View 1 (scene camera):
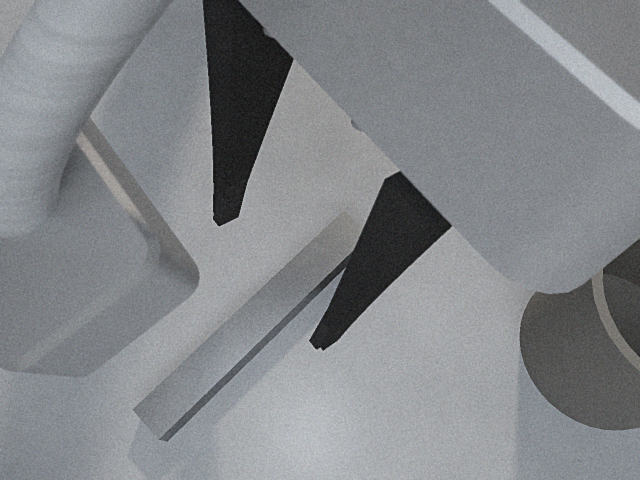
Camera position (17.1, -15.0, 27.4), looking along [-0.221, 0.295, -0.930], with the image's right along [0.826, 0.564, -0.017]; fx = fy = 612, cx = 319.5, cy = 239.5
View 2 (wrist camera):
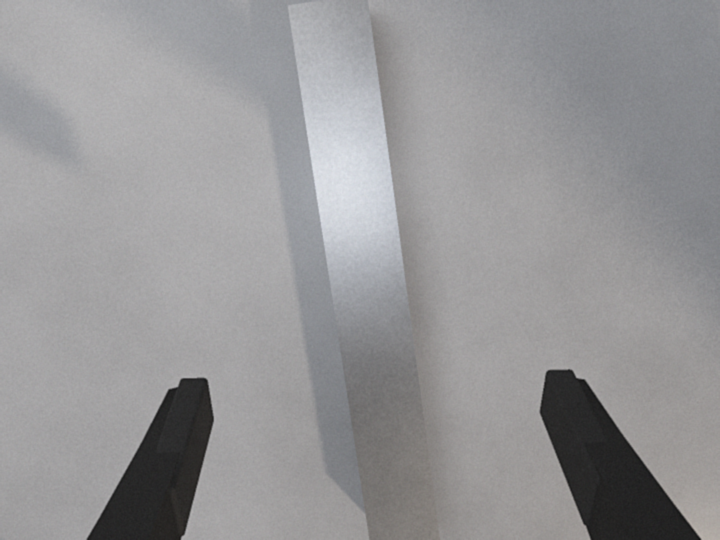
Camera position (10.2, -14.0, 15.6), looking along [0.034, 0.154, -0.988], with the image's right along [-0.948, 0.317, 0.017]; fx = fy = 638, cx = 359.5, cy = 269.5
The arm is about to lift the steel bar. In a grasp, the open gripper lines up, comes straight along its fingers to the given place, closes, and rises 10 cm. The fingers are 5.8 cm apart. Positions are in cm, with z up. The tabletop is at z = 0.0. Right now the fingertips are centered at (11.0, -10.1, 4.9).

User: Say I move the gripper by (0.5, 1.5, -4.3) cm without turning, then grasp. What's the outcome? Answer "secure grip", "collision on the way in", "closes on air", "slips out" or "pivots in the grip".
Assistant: secure grip
